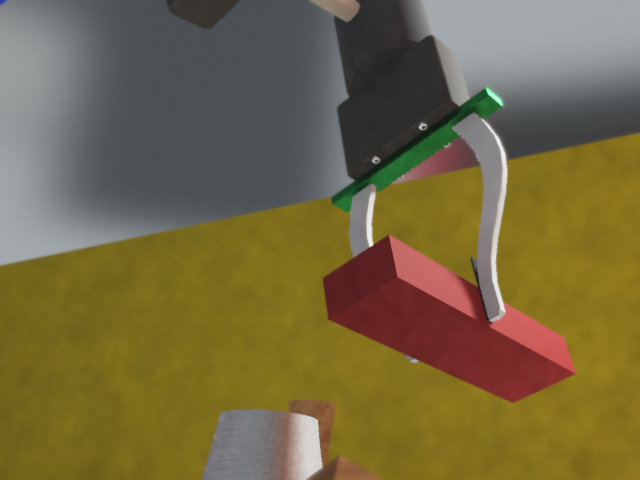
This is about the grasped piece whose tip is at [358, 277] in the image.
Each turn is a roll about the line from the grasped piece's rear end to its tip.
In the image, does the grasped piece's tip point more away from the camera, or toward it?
Toward
